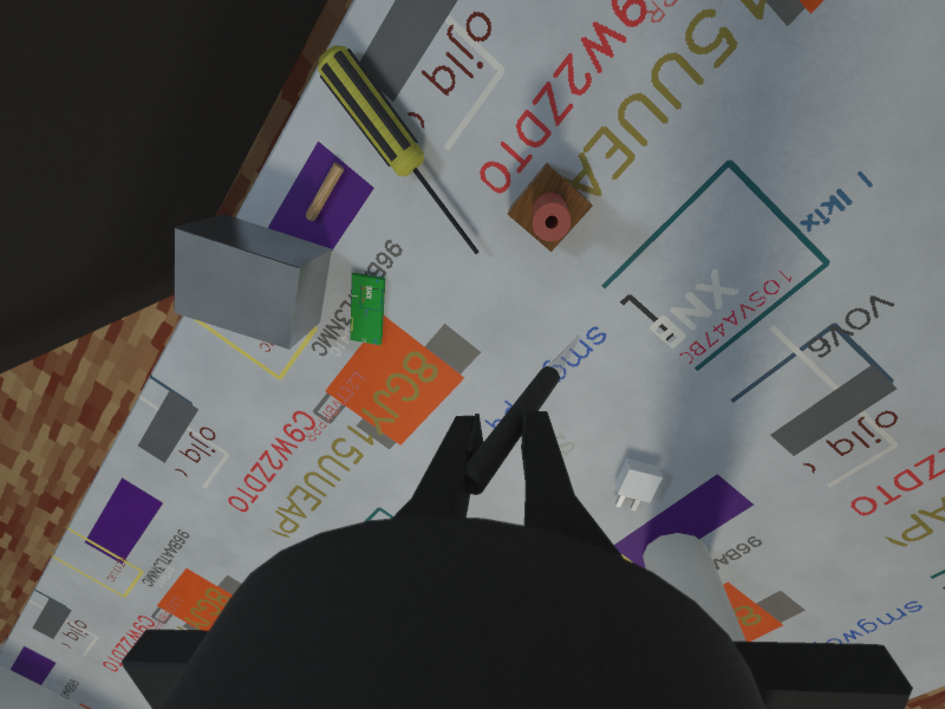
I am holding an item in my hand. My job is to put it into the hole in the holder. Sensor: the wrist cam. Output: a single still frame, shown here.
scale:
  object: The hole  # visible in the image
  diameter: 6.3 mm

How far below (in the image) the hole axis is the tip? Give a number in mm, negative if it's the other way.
30.2

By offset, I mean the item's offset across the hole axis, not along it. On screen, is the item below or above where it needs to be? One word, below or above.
below

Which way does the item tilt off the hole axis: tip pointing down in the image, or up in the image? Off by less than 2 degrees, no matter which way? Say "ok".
ok

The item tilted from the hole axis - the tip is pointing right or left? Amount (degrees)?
20 degrees right

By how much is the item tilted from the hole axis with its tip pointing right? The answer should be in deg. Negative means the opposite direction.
20
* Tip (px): (578, 336)
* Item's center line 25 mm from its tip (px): (558, 364)
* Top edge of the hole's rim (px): (552, 215)
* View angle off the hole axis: 10 degrees

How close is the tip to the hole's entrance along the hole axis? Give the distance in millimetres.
Can't tell exactly from nearly end-on: roughly 54 to 79 mm. A look from the side would settle it.
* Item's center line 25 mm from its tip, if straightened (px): (584, 365)
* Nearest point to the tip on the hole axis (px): (558, 256)
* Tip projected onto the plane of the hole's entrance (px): (567, 282)
